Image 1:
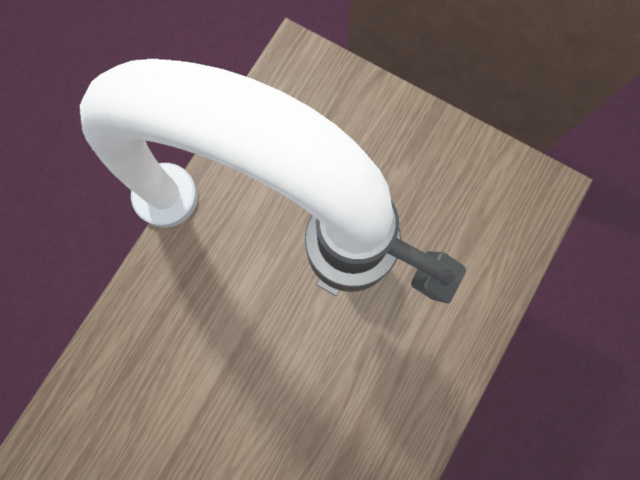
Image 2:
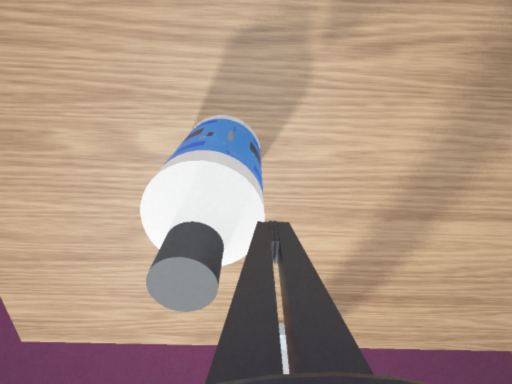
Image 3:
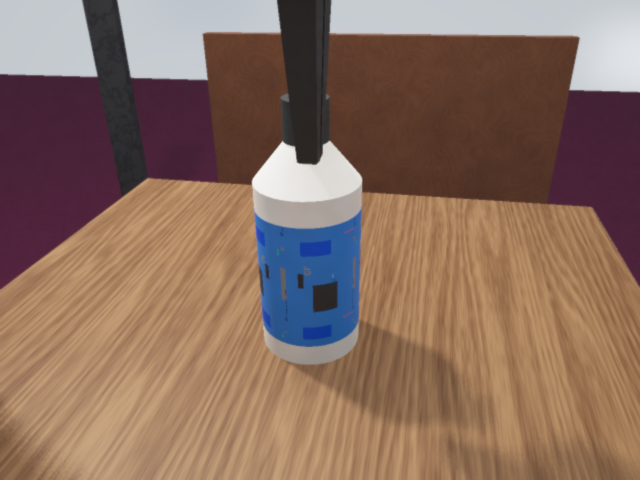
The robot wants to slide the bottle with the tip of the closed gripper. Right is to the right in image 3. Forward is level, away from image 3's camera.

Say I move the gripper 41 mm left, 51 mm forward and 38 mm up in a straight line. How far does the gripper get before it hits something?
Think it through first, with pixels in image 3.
Path of the gripper's tip: (309, 161) to (239, 69)
Height above the table: 143 mm to 181 mm
After 24 mm, a finger hits the bottle at (298, 102).
Answer: About 24 mm
